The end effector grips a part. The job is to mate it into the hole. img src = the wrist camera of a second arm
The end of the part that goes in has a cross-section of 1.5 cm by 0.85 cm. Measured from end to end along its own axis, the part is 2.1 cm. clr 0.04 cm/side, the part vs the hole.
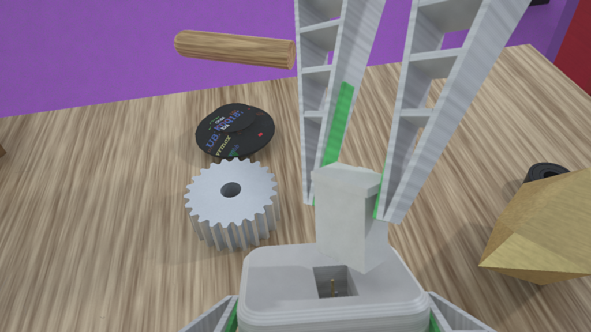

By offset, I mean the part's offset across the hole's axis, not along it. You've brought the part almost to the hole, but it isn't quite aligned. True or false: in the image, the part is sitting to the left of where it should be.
False
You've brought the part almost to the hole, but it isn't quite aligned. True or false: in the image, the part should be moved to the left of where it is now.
True
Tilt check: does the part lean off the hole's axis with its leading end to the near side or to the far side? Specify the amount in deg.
Far side, 6.3°
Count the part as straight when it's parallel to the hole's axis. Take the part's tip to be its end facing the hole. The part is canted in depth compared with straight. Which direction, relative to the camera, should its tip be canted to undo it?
Toward the camera
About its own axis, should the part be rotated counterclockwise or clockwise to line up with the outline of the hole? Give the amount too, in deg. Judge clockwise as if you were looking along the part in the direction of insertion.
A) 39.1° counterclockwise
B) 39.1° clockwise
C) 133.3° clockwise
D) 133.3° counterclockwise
B
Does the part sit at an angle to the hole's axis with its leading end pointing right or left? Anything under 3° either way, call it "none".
none
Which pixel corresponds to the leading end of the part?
(350, 255)
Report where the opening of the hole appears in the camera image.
(334, 280)
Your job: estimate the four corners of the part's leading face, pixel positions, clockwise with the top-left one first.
(316, 251), (339, 239), (387, 260), (364, 275)
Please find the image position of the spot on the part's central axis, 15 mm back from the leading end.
(350, 198)
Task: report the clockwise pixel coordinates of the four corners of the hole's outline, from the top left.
(312, 267), (346, 264), (359, 295), (319, 298)
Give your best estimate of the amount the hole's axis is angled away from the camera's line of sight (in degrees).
61.8°
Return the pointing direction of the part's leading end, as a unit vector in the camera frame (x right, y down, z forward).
[0.05, 0.94, 0.33]
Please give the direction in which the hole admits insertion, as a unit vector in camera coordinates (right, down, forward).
[0.05, 0.97, 0.22]
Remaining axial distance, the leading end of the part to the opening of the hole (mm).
6.5 mm
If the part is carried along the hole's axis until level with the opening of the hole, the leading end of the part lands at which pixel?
(351, 280)
